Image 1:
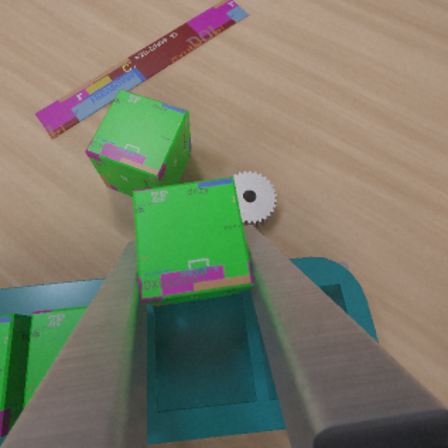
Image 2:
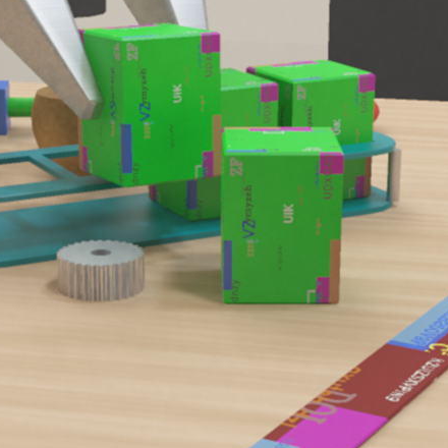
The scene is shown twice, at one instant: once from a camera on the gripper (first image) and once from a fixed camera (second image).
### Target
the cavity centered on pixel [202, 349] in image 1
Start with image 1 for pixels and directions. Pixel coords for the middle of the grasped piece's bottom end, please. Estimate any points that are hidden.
(194, 255)
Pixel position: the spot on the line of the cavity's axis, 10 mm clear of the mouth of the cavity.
(202, 350)
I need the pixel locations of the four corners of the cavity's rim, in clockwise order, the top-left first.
(153, 303), (241, 294), (256, 401), (157, 412)
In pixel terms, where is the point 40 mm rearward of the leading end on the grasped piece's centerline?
(190, 238)
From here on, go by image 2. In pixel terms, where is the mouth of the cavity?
(108, 159)
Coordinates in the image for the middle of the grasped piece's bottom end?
(149, 173)
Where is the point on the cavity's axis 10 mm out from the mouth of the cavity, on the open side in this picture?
(107, 131)
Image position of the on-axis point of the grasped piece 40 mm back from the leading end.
(146, 52)
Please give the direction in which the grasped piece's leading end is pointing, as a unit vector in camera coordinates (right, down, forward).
[0.01, 0.97, 0.26]
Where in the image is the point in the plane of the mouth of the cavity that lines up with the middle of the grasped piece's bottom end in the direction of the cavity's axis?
(149, 182)
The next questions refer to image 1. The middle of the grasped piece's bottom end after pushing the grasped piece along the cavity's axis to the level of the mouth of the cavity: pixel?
(194, 256)
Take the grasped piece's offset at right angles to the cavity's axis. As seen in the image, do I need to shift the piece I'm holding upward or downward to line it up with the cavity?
downward
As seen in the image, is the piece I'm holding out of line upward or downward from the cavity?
upward
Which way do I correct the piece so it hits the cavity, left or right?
right
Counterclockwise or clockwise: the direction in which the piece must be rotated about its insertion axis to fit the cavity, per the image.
clockwise
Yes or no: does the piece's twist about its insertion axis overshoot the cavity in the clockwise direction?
No
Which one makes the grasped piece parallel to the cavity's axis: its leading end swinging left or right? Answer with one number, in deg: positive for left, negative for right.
0
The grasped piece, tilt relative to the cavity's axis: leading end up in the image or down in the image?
Up
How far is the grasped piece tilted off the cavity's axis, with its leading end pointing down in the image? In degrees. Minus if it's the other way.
-3
